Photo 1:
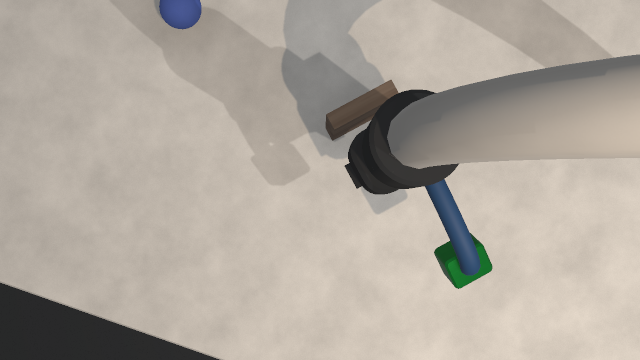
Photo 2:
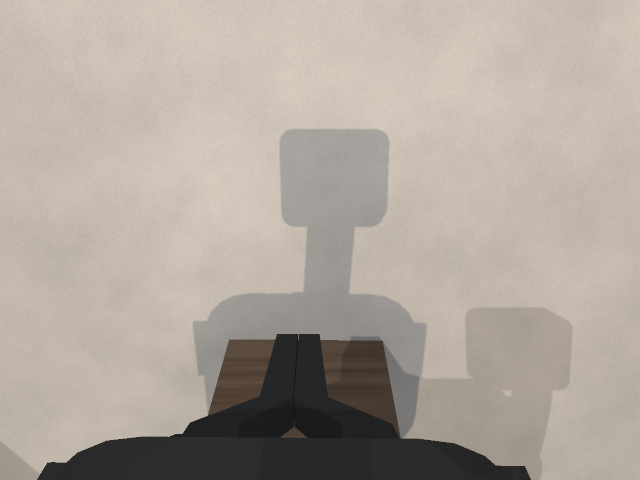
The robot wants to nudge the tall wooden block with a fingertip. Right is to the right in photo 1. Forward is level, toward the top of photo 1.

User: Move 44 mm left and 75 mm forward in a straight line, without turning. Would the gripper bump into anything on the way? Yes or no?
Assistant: Yes
